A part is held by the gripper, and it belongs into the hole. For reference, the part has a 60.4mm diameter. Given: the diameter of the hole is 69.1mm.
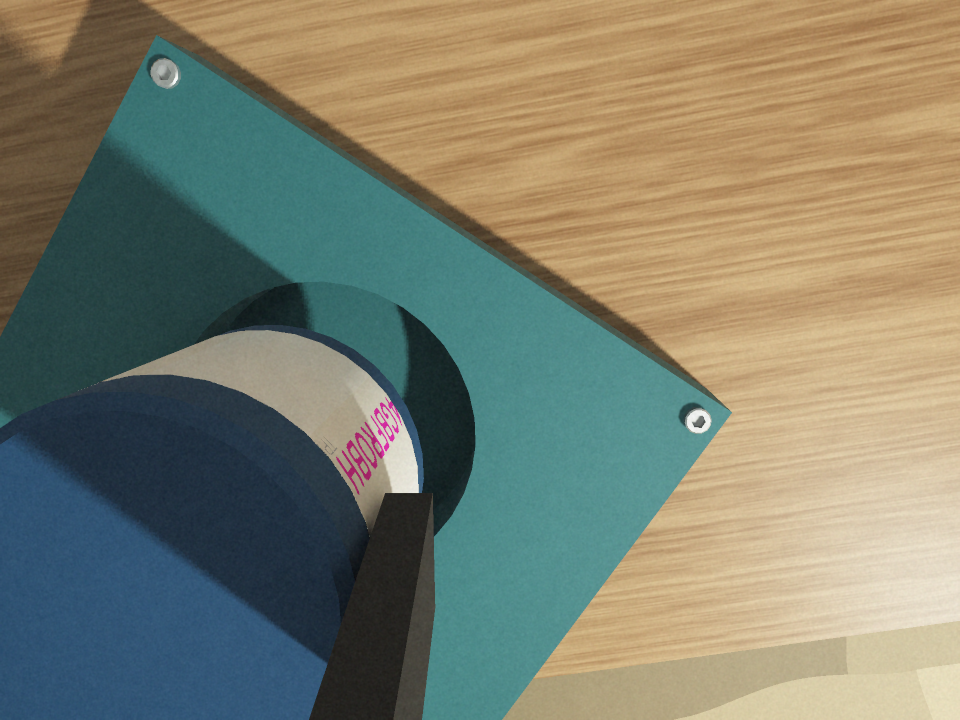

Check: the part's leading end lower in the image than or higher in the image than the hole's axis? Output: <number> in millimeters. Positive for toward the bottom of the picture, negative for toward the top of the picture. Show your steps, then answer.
Leading end at (283, 464), hole at (322, 435)
Gap along the axis ≈ 11.2 mm
Pushed straight in, it lands at (297, 448)
Its miss has a component of 13.2 px toward the bottom of the picture
Scale that way ≈ 4.27 px/mm
Offset = 13.2 / 4.27 = 3.1 mm
So: 3.1
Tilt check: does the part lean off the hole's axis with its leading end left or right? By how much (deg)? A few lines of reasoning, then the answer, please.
Leading end at (283, 464)
50 mm back along its center line: (174, 574)
If it were straight, that would be at (186, 576)
The difference has a component of 12.2 px left
At about 6.66 px/mm, that's 12.2 / 6.66 = 1.8 mm
Its tail end leans asin(1.8 / 50) = 2° that way, so its leading end points right
So: Right, 2°
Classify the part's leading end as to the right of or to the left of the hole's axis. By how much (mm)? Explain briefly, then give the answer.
Leading end at (283, 464), hole at (322, 435)
Gap along the axis ≈ 11.2 mm
Pushed straight in, it lands at (297, 448)
Its miss has a component of 24.9 px left
Scale that way ≈ 4.41 px/mm
Offset = 24.9 / 4.41 = 5.6 mm
So: Left, 5.6 mm
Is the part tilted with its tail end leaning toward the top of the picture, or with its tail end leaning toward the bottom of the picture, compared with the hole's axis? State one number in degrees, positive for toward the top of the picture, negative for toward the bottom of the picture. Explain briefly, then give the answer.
Leading end at (283, 464)
50 mm back along its center line: (174, 574)
If it were straight, that would be at (186, 576)
The difference has a component of 1.7 px toward the top of the picture
At about 6.27 px/mm, that's 1.7 / 6.27 = 0.3 mm
Its tail end leans asin(0.3 / 50) = 0° that way
So: 0
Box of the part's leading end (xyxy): [155, 333, 414, 587]
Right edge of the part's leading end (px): (415, 468)
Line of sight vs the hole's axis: 22°
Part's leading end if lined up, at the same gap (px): (309, 450)
